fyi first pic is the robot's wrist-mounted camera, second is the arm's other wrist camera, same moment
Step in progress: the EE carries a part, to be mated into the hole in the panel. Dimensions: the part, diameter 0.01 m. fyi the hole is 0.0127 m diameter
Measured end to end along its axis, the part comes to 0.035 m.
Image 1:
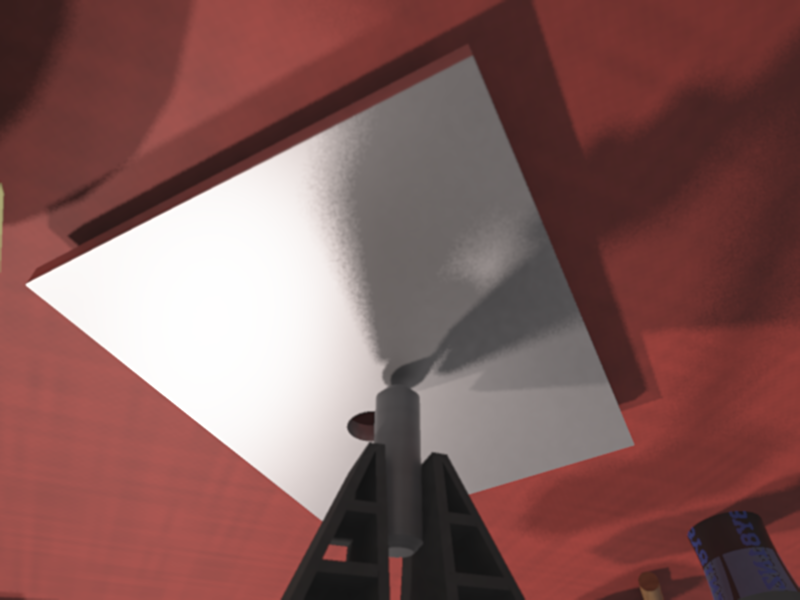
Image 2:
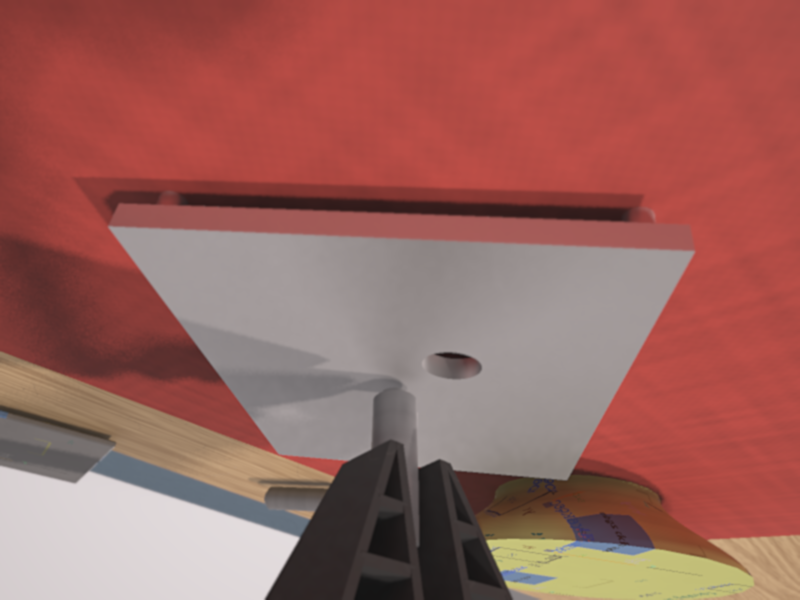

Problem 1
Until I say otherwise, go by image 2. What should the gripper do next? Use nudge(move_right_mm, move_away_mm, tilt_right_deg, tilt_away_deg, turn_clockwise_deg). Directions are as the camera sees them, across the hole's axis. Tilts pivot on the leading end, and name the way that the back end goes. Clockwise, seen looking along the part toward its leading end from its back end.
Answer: nudge(11.8, -12.5, -6, 7, 0)
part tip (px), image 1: [398, 391]
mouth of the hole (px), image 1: [372, 426]
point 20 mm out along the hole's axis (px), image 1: [373, 501]
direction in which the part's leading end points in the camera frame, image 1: [0.01, -0.77, 0.63]
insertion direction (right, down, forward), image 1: [-0.05, -0.67, 0.74]
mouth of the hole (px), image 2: [451, 366]
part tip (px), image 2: [395, 394]
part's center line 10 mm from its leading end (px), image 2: [394, 434]
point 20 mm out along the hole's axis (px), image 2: [445, 459]
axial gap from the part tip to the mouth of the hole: 2.4 mm
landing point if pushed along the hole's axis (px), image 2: [396, 384]
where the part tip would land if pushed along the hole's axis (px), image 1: [397, 383]

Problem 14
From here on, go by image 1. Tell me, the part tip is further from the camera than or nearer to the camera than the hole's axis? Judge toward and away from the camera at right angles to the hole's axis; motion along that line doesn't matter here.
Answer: nearer

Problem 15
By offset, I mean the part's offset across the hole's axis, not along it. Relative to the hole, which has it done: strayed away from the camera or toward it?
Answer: toward

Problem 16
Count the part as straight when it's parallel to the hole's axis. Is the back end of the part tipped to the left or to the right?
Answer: left

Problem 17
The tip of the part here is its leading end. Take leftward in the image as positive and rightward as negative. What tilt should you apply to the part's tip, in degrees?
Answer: 3°
